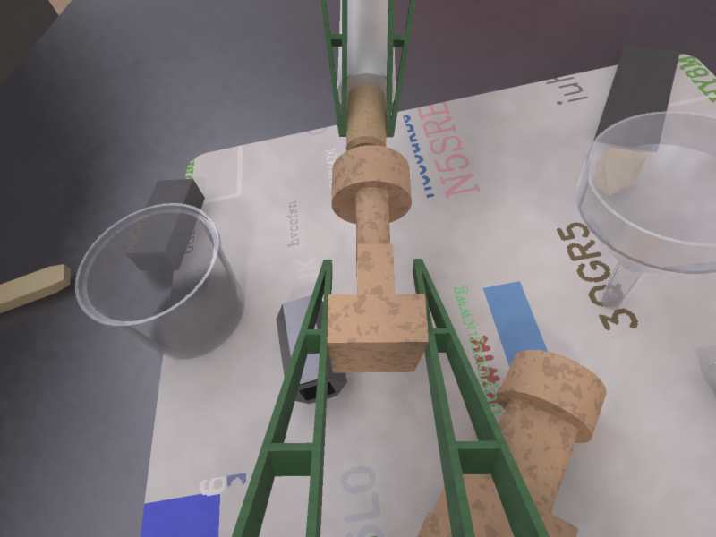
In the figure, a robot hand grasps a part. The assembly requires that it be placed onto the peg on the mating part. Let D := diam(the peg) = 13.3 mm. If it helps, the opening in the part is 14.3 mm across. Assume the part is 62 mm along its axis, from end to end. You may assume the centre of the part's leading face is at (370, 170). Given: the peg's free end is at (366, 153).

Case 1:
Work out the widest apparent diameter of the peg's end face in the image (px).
31
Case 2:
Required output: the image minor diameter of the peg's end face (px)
20
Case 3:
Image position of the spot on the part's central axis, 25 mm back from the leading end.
(372, 237)
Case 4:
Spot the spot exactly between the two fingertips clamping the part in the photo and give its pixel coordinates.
(372, 265)
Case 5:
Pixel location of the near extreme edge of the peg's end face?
(366, 142)
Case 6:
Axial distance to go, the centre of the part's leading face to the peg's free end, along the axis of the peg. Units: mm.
6.5 mm
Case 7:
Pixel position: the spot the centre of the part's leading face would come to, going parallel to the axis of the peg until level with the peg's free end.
(370, 154)
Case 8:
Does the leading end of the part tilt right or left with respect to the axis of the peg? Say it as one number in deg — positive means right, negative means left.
-1
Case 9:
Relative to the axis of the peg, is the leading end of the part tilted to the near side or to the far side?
Far side
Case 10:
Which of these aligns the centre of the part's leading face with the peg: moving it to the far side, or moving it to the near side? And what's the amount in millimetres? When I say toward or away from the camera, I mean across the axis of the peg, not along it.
0.6 mm to the near side
